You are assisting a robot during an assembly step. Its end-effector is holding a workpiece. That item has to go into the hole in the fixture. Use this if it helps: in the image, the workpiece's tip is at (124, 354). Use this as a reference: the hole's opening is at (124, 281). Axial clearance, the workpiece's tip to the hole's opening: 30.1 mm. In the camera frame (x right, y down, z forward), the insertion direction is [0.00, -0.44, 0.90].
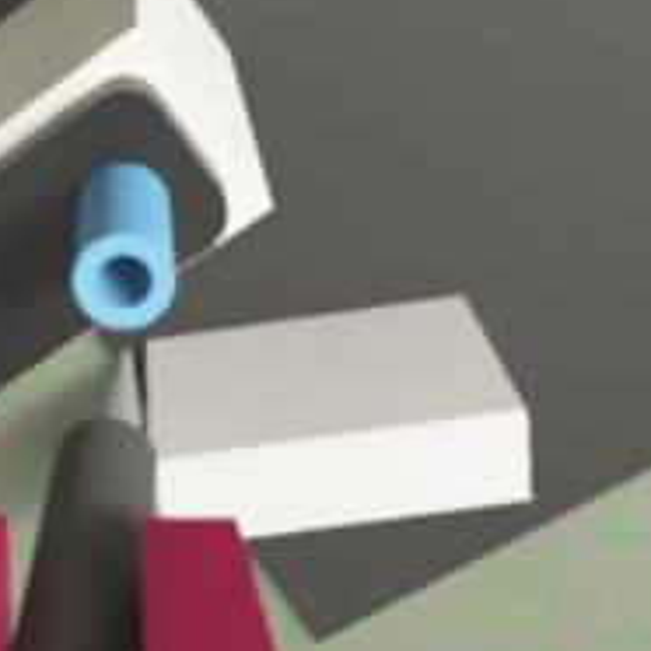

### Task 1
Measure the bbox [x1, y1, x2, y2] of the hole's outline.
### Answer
[95, 254, 153, 308]
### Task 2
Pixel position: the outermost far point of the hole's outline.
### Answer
(124, 308)
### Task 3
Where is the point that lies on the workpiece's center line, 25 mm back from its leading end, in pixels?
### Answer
(106, 463)
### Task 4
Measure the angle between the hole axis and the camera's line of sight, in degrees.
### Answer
21
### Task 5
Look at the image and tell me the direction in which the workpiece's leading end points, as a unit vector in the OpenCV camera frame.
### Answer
[0.07, -0.45, 0.89]
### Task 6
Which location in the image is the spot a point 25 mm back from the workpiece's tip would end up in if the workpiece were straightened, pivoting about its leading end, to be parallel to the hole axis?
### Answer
(124, 460)
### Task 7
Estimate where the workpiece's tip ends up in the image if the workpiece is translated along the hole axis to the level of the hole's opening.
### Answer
(124, 260)
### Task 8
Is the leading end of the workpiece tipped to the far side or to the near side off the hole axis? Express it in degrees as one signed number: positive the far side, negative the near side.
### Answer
-1
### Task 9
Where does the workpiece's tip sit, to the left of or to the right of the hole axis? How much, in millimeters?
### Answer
0 mm
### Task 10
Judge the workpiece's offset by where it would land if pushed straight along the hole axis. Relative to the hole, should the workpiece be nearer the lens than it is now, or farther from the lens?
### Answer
Farther
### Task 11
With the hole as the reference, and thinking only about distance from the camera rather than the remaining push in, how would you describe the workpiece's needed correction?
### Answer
Further from the camera
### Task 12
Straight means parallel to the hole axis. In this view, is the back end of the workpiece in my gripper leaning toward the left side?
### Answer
Yes
